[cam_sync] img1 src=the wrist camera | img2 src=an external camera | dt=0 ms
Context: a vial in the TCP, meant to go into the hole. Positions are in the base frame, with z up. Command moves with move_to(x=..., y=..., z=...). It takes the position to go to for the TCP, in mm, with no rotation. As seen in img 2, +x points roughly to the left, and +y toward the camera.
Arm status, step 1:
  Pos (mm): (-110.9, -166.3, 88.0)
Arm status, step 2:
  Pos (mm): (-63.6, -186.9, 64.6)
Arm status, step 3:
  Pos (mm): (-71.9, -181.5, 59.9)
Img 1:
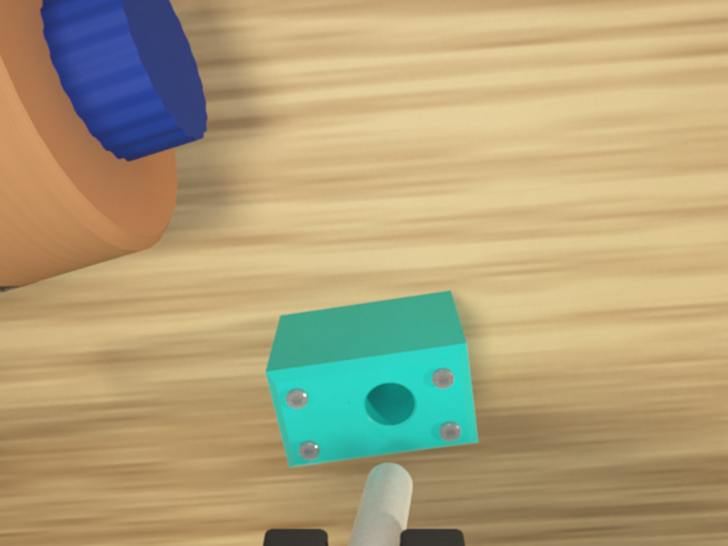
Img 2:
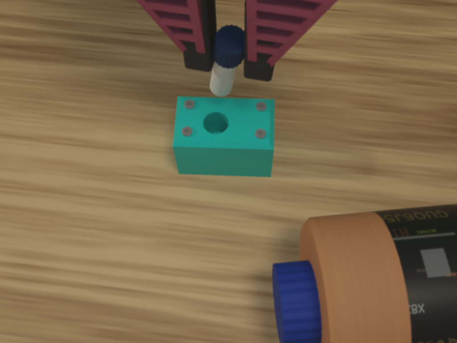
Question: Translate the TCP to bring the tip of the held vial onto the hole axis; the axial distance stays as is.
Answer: move_to(x=-70.2, y=-172.3, z=59.9)
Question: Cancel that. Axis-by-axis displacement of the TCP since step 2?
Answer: (-8.3, 5.4, -4.7)
